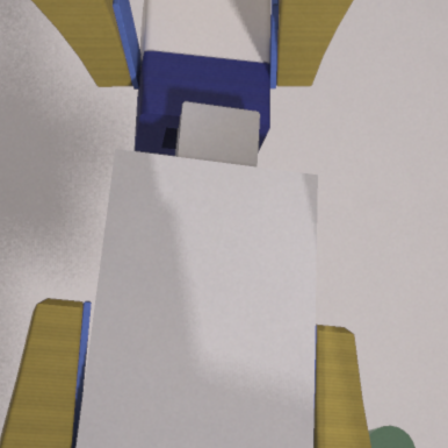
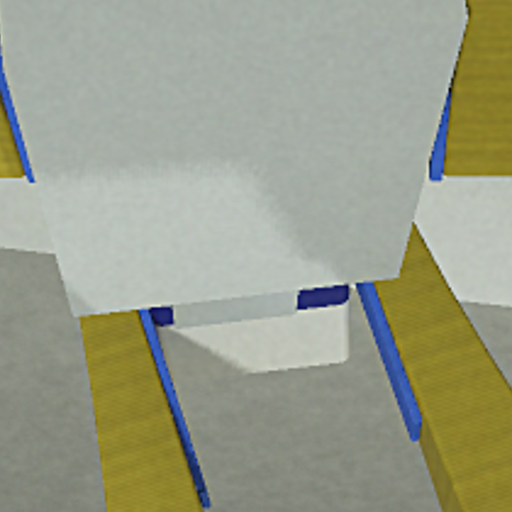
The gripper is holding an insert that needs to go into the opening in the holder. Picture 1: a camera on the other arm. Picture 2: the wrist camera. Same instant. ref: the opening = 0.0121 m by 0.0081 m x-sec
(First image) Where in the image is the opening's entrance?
(199, 141)
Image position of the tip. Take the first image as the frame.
(218, 119)
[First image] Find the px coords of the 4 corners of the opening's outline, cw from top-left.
(166, 127), (239, 134), (231, 154), (161, 148)
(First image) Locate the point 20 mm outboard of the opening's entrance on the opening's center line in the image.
(196, 255)
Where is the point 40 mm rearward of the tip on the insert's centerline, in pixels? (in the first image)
(199, 367)
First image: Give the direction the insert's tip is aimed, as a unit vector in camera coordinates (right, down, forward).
[0.05, -0.91, 0.42]
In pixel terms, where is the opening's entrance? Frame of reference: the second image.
(235, 194)
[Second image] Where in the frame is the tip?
(230, 285)
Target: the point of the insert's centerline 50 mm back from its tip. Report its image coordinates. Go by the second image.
(228, 60)
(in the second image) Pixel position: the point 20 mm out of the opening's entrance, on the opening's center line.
(221, 93)
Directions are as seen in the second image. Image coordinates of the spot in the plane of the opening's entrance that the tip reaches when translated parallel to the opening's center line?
(230, 289)
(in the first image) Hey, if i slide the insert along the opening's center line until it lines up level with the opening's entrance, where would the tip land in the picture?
(218, 115)
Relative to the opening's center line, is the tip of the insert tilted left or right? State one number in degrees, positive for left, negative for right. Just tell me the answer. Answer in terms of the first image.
-3
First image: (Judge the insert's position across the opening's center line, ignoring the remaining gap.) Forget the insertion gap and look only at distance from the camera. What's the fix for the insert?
Move it away from the camera.
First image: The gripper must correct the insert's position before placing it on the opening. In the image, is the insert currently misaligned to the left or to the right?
To the right
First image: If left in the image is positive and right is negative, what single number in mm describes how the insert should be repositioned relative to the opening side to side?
+3 mm
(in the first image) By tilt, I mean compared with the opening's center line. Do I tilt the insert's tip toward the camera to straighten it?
Yes.
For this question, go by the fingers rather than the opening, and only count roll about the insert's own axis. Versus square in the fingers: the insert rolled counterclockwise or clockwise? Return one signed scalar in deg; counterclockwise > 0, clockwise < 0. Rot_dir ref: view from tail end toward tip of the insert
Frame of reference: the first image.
8
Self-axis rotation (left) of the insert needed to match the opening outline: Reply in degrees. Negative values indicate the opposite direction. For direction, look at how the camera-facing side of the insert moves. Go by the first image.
-1
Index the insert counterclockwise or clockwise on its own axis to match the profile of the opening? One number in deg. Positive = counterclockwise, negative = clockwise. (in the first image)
-1
